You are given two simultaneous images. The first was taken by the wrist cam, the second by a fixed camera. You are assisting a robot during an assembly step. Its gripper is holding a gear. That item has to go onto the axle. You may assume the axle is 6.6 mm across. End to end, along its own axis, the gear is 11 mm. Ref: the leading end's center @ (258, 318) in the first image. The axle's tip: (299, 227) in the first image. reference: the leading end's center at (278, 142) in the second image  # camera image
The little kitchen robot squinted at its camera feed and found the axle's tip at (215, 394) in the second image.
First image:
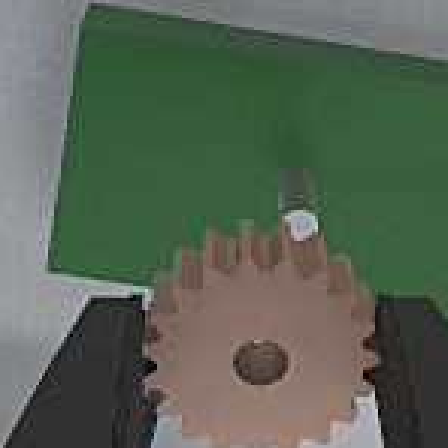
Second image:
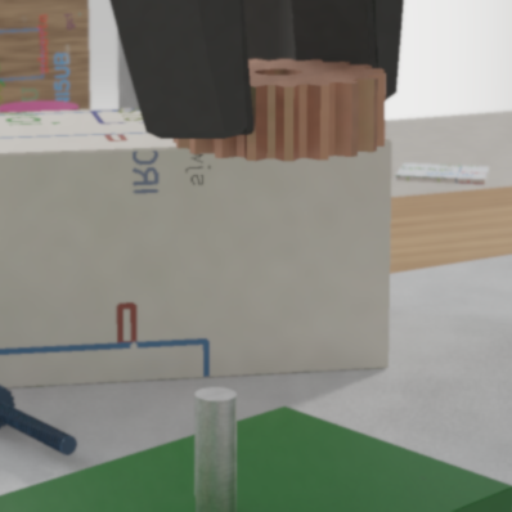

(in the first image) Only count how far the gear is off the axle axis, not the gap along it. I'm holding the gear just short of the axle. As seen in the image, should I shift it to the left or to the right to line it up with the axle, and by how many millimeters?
To the right, 7.6 mm

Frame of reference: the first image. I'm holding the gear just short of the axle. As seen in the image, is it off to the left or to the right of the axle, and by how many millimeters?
To the left, 7.6 mm

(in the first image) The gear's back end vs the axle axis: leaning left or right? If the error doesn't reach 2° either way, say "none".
none

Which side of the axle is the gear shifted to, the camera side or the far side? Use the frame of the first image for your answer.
The camera side, 6.7 mm.
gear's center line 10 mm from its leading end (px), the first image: (260, 359)
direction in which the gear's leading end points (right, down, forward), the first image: [0.00, -0.35, 0.94]
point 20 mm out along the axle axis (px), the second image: (215, 269)
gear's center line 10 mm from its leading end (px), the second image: (278, 77)
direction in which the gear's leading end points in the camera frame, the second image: [0.01, 0.99, 0.16]
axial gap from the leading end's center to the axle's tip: 0.0395 m
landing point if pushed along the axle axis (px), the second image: (277, 388)
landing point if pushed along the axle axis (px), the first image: (253, 196)
